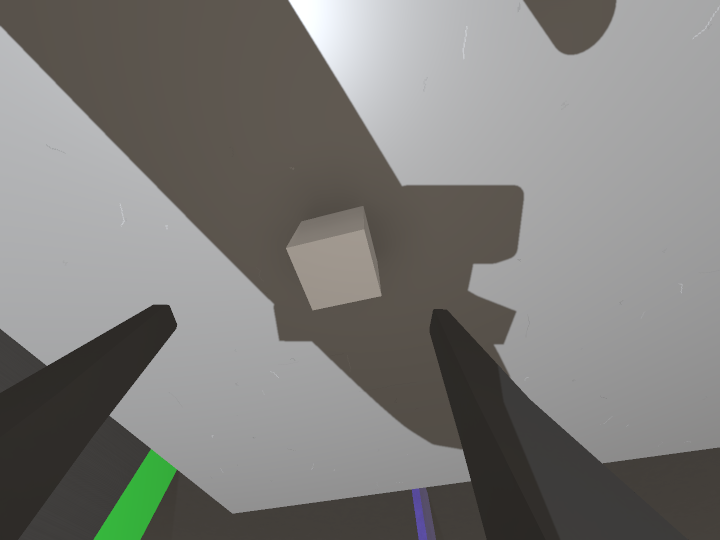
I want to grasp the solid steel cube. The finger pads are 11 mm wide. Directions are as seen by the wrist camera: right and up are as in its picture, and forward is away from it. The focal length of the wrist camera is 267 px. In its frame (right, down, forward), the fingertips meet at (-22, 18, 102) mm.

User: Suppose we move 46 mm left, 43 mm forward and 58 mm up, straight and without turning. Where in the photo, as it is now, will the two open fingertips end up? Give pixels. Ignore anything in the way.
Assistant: (143, 193) and (325, 197)

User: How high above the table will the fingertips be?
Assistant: 9 mm

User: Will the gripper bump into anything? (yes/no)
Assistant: yes

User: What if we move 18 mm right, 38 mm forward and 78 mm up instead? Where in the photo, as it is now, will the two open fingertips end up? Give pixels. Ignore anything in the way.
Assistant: (258, 153) and (445, 157)

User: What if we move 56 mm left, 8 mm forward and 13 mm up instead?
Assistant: (50, 280) and (289, 285)

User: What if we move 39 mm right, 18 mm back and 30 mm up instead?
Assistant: (257, 227) and (568, 234)
